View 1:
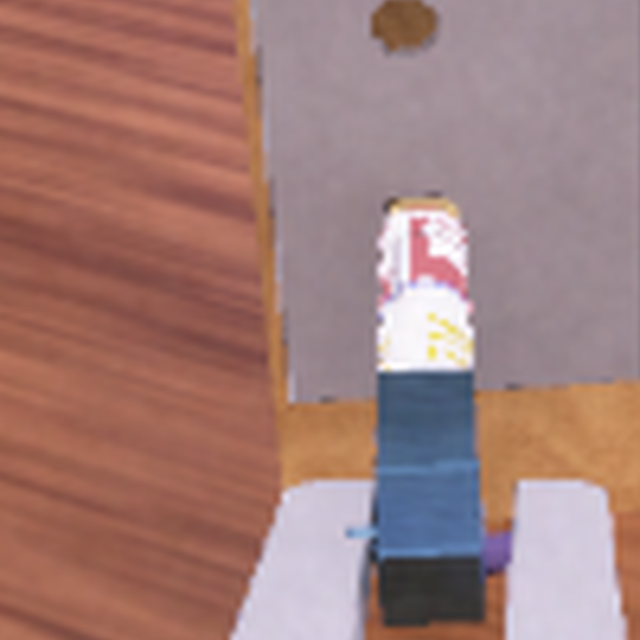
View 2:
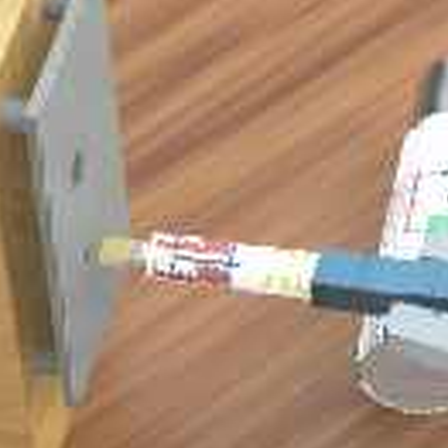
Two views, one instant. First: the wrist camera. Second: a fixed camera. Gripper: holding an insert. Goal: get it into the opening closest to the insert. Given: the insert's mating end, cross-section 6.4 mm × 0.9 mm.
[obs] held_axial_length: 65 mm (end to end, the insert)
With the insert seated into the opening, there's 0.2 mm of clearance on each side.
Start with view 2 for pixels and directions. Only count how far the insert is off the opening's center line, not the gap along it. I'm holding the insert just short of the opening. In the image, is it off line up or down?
up

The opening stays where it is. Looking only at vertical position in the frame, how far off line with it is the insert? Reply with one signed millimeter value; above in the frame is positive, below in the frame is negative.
+1.5 mm

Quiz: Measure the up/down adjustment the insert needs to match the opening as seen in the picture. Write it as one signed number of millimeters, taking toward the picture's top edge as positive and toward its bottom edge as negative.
-1.5 mm

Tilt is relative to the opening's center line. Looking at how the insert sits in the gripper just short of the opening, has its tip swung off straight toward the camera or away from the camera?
Its tip has swung 3° away from the camera.
